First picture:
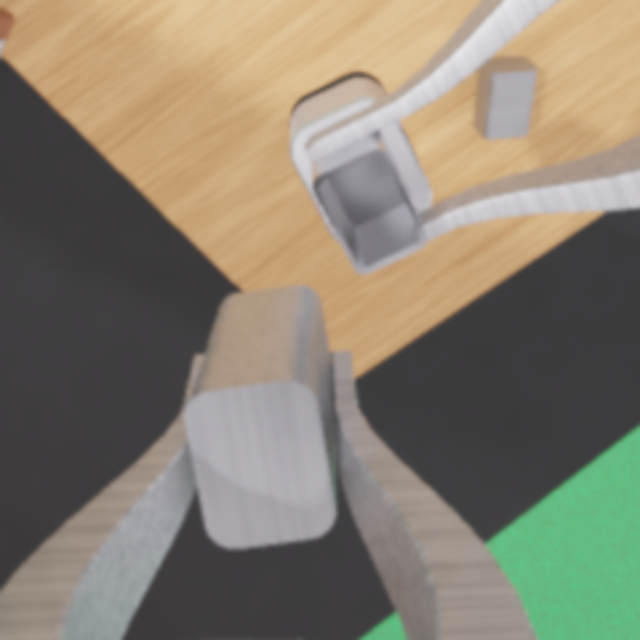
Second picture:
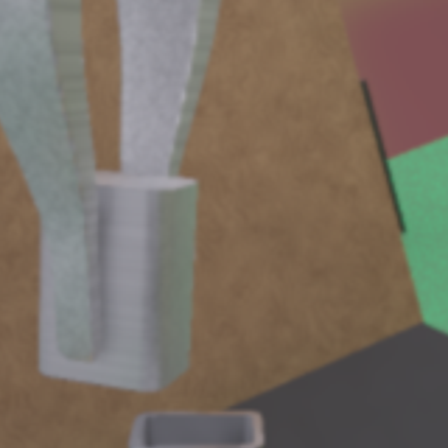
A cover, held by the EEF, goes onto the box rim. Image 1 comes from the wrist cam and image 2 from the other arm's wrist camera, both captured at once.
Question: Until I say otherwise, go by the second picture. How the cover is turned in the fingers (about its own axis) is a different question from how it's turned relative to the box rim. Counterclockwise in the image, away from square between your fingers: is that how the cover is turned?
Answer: Yes
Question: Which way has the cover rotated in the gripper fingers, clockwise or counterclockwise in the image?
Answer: Counterclockwise
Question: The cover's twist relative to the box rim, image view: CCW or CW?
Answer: CW
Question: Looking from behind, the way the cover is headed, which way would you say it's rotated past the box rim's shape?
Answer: Clockwise.
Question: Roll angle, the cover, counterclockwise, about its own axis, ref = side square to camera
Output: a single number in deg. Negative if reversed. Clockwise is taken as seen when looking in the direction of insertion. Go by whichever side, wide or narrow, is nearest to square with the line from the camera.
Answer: -24
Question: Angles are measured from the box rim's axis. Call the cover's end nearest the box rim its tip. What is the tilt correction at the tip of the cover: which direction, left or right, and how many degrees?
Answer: Right, 4°
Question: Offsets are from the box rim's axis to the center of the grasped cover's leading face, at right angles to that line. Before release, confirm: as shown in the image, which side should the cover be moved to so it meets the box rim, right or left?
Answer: Right
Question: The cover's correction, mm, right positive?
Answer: 12.8 mm
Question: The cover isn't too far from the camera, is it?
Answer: Yes, it is.
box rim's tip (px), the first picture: (370, 212)
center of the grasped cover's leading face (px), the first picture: (278, 352)
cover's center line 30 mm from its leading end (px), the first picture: (263, 451)
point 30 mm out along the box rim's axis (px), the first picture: (388, 291)
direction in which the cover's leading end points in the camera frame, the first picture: [-0.01, -0.20, 0.98]
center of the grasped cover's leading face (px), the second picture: (115, 369)
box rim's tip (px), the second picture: (197, 429)
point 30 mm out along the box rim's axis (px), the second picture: (192, 232)
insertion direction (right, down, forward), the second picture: [0.01, 0.97, 0.24]
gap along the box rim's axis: 1.0 mm
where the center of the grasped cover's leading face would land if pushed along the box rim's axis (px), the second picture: (115, 374)
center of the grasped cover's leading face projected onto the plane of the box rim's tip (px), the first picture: (278, 349)
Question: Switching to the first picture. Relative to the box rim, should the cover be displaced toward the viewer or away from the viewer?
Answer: Toward the viewer
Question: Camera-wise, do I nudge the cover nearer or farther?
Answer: nearer
